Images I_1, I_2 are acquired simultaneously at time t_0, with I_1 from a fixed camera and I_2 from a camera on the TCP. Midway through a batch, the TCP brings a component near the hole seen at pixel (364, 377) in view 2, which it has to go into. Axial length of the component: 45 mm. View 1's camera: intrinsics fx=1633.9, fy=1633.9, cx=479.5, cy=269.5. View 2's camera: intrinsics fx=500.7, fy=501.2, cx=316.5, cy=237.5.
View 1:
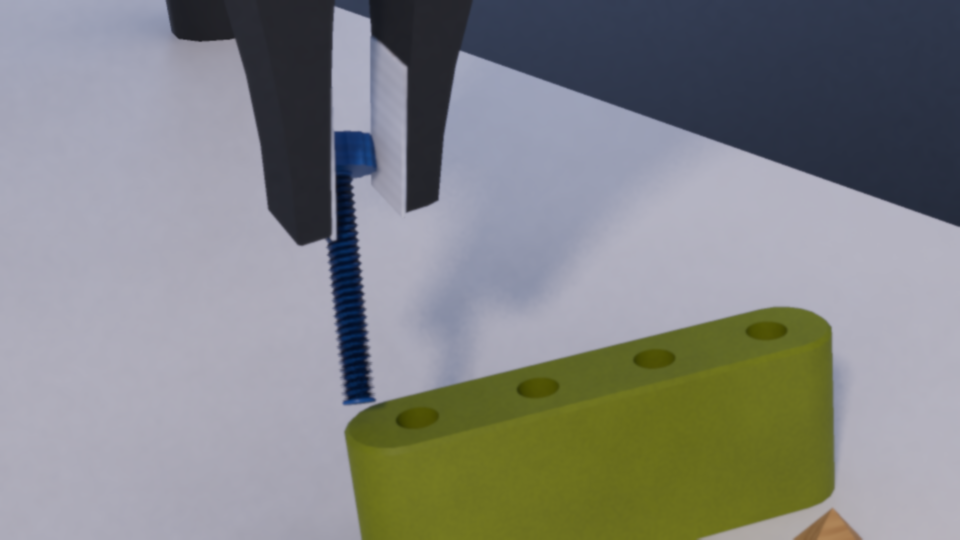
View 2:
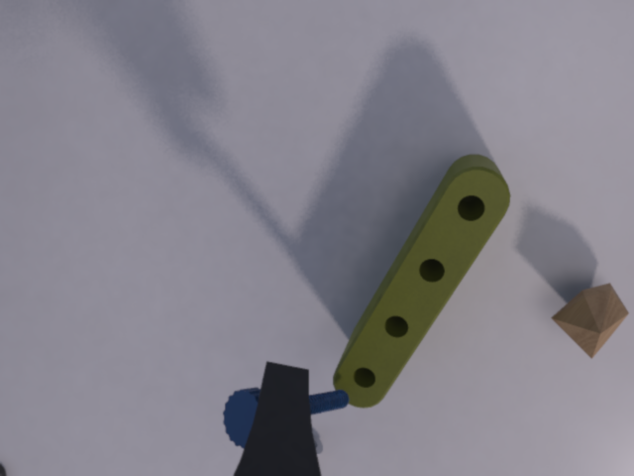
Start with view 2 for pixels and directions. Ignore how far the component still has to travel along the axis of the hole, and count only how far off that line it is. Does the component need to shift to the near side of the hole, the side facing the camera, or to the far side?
near

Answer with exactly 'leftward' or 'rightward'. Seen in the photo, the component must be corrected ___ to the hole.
rightward

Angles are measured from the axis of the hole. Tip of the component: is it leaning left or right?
Right.

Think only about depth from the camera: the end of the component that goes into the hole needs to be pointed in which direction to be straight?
Toward the camera

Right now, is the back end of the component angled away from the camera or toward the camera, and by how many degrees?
Toward the camera, 15 degrees
